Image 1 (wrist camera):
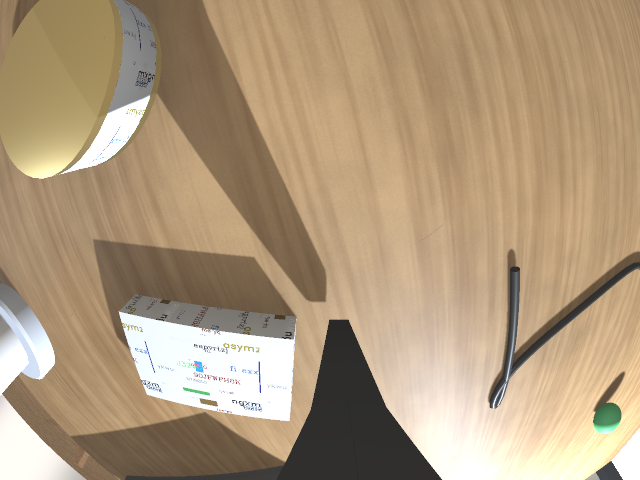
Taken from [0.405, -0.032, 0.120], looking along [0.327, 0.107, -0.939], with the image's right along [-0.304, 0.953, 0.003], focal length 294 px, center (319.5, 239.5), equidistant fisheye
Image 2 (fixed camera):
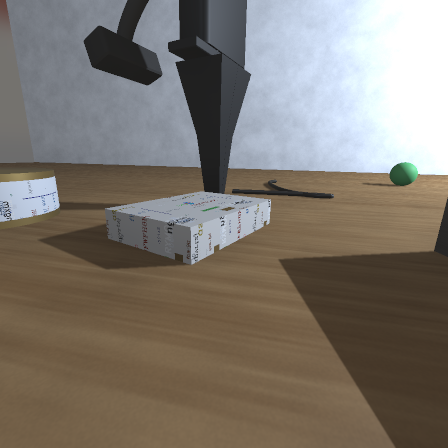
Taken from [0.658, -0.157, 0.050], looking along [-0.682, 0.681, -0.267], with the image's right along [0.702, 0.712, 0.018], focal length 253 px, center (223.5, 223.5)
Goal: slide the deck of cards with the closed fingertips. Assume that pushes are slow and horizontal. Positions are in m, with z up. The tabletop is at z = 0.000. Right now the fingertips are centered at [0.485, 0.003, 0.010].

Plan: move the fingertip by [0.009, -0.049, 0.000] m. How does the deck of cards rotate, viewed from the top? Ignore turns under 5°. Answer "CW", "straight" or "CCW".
CCW
